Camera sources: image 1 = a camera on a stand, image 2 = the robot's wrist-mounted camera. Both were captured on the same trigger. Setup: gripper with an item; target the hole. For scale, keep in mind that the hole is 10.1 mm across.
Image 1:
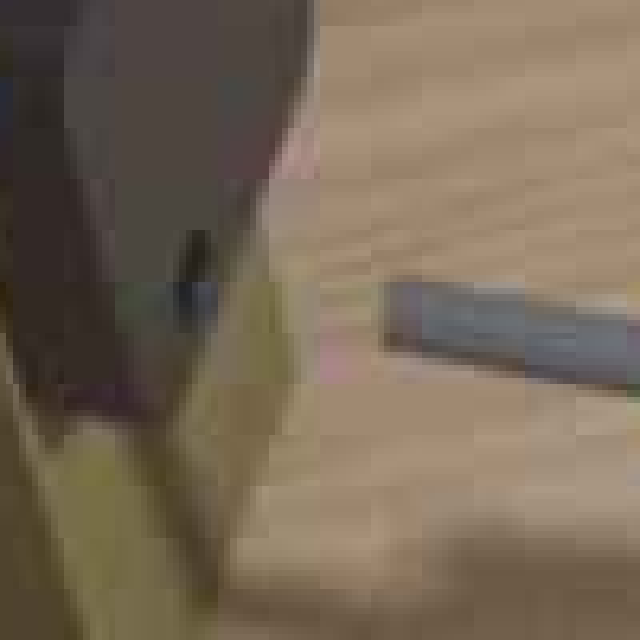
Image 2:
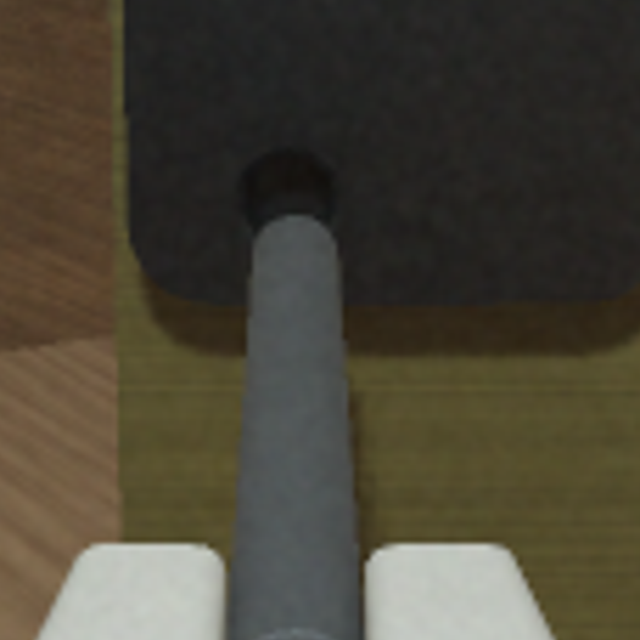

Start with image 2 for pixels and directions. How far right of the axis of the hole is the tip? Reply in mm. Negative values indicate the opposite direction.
+0.7
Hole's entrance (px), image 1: [194, 278]
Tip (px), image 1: [391, 311]
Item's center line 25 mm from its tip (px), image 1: [610, 353]
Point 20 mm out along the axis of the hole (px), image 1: [366, 311]
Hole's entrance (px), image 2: [288, 203]
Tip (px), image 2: [295, 257]
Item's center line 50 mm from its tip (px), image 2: [295, 412]
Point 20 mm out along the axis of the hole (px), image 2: [288, 248]
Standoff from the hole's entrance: 22.6 mm
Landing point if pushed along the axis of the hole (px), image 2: [295, 205]
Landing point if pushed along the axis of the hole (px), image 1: [197, 274]
